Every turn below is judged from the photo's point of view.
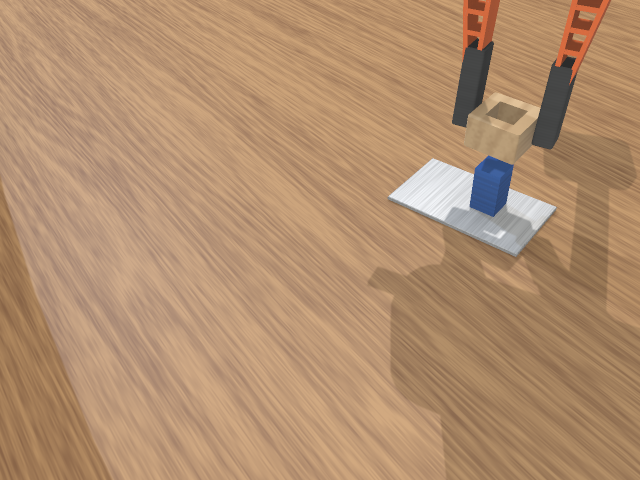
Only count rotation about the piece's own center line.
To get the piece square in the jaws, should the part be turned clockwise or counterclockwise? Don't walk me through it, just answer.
counterclockwise
